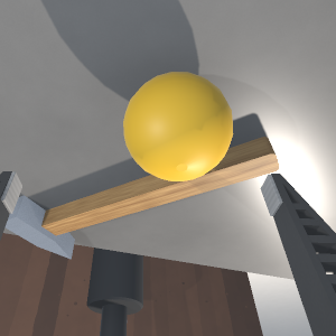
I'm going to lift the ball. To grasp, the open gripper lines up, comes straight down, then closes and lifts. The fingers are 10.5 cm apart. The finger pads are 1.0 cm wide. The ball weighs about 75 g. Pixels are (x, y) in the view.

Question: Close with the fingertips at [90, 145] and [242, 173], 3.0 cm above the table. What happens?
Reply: A finger catches its edge, and pushes it aside.
